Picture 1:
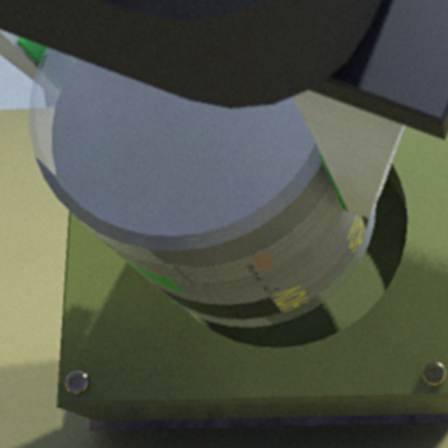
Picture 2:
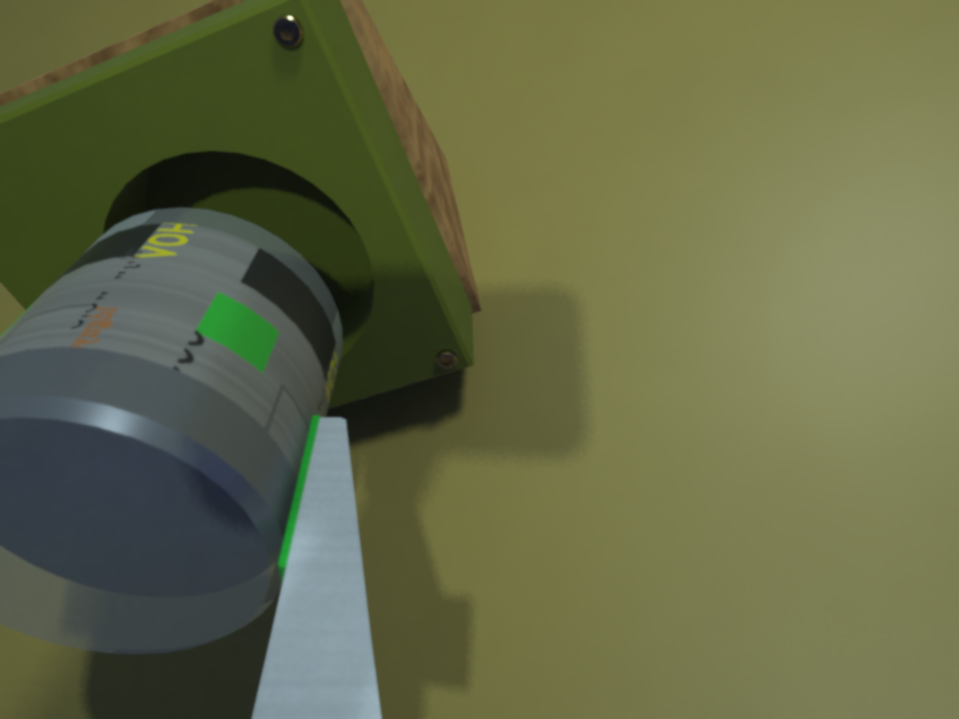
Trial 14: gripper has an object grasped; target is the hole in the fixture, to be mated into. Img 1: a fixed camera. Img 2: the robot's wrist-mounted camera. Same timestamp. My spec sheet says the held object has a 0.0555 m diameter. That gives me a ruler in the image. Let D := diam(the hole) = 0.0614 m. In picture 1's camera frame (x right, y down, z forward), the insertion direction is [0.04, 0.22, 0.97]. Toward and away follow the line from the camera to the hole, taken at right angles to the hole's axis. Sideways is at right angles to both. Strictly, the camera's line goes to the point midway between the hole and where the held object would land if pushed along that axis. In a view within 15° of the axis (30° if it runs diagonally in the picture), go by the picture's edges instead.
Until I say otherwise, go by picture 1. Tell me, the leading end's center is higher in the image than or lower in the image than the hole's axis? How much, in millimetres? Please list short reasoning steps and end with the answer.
Leading end at [255, 210], hole at [281, 223]
Gap along the axis ≈ 14.6 mm
Pushed straight in, it lands at [268, 229]
Its miss has a component of 6.0 px down in the image
Scale that way ≈ 3.97 px/mm
Offset = 6.0 / 3.97 = 1.5 mm
Answer: 1.5 mm lower

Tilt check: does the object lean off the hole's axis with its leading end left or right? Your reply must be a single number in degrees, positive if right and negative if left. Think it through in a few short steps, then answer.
Leading end at [255, 210]
50 mm back along its center line: [198, 122]
If it were straight, that would be at [199, 128]
The difference has a component of 1.4 px left
At about 5.36 px/mm, that's 1.4 / 5.36 = 0.3 mm
Its back end leans asin(0.3 / 50) = 0° that way
Answer: 0

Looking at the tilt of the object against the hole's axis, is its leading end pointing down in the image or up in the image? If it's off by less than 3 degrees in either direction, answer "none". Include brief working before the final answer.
Leading end at [255, 210]
50 mm back along its center line: [198, 122]
If it were straight, that would be at [199, 128]
The difference has a component of 5.9 px up in the image
At about 5.09 px/mm, that's 5.9 / 5.09 = 1.2 mm
Its back end leans asin(1.2 / 50) = 1° that way, so its leading end points down in the image
Answer: none

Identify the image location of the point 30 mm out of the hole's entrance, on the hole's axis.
[255, 182]

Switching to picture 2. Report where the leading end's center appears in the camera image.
[215, 323]

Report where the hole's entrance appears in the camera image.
[241, 280]

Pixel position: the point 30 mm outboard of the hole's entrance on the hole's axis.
[203, 356]

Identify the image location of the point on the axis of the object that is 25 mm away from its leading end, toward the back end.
[176, 395]

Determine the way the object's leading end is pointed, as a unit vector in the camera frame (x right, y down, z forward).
[-0.02, -0.58, 0.81]

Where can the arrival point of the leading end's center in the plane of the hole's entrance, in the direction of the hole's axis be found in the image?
[233, 289]

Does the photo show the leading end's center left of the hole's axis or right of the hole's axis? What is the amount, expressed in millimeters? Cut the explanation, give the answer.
0.8 mm left

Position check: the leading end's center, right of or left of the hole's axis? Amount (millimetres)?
0.8 mm left

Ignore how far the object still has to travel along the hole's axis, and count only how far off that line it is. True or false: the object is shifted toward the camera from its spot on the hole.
False

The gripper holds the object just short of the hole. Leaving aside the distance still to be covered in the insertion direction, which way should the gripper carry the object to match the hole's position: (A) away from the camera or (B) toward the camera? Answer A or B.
B

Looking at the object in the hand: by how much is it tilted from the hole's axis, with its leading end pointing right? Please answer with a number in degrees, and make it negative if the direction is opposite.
1
